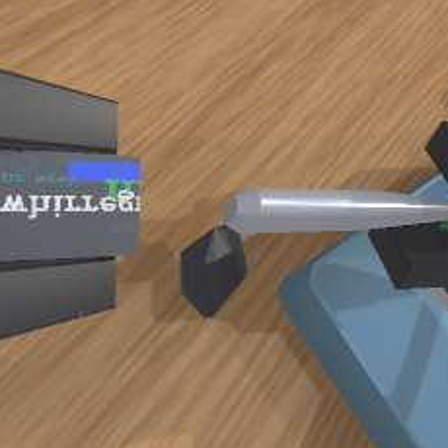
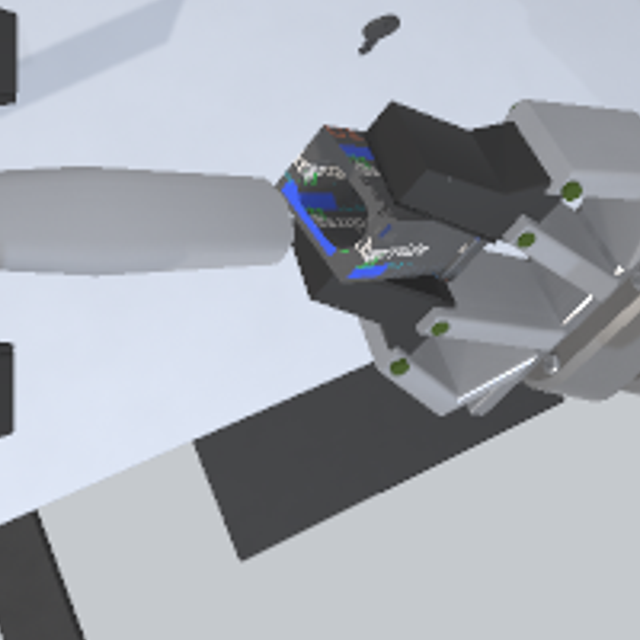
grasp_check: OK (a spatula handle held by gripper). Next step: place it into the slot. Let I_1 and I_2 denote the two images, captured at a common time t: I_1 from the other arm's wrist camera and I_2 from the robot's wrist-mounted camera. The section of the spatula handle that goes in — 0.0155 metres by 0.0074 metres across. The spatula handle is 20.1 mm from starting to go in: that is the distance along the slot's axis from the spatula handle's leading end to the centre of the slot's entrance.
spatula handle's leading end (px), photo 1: (229, 210)
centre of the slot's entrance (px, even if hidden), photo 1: (123, 204)
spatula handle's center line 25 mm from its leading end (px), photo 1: (326, 210)
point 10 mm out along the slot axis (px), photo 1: (174, 204)
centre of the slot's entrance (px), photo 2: (332, 203)
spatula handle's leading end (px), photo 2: (281, 220)
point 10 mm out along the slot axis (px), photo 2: (298, 202)
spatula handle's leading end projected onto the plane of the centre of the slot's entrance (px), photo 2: (351, 220)
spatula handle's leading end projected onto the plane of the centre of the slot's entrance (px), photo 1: (129, 210)

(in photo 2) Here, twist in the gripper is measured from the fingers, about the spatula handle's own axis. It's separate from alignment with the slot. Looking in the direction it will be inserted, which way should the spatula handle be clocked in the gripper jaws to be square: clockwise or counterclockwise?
Clockwise

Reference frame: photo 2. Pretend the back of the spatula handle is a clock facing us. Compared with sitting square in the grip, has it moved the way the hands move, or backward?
It has moved backward, 20°.

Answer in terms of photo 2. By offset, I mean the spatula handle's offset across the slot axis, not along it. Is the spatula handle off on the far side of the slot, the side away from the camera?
No

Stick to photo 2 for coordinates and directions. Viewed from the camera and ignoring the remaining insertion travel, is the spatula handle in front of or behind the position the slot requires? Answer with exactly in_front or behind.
in_front

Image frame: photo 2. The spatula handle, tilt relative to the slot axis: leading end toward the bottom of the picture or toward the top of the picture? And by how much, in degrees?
0°

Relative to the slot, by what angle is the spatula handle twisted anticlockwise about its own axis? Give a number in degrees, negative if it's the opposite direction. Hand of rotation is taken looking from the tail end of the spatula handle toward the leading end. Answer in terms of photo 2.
-24

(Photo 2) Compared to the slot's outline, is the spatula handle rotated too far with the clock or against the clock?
with

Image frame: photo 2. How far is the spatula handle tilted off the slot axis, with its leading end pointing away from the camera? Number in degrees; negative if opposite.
0

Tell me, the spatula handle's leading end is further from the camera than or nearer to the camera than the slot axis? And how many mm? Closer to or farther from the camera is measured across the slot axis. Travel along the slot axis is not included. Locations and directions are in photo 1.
nearer, 5.7 mm

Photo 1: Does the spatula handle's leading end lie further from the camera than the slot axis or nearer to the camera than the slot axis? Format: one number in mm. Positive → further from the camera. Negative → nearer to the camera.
-5.7
